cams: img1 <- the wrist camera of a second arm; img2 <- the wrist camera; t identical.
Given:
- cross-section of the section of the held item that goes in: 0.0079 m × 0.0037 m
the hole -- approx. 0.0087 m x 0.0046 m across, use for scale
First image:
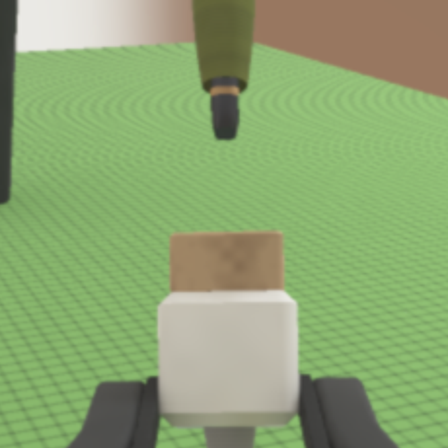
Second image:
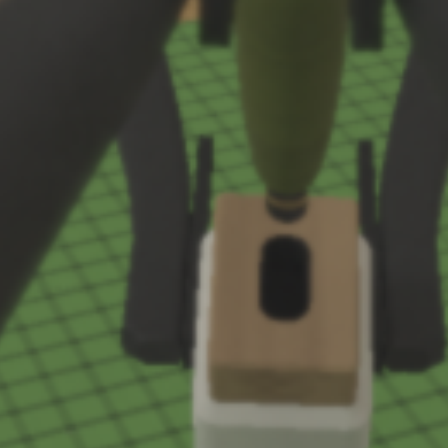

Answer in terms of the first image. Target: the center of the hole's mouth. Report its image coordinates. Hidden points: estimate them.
(227, 244)
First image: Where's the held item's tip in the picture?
(225, 134)
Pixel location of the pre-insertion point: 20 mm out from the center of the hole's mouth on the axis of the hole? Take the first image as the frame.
(224, 97)
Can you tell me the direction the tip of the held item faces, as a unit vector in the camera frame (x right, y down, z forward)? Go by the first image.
[0.01, 1.00, -0.09]
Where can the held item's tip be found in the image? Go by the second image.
(287, 194)
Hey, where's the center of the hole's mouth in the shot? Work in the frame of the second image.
(285, 277)
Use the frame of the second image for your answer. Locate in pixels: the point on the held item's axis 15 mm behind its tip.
(289, 99)
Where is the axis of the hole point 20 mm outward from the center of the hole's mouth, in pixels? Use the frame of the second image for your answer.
(287, 163)
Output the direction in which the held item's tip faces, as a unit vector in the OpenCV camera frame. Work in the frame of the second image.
[0.01, 0.70, 0.71]
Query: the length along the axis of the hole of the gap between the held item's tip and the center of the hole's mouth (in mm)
15
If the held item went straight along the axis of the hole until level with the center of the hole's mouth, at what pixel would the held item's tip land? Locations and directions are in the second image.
(285, 277)
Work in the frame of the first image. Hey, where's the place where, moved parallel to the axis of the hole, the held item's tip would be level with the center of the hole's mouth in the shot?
(227, 244)
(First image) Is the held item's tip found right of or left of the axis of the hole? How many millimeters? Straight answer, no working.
0 mm
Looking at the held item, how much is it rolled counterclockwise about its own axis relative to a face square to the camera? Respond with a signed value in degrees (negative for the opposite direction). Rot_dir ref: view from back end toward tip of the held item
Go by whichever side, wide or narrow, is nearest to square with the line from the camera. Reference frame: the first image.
-0.6
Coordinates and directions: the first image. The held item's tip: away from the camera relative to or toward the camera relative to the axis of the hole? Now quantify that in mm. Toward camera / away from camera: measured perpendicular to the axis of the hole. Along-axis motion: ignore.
0 mm
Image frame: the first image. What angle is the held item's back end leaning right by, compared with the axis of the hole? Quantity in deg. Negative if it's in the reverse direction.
0.0
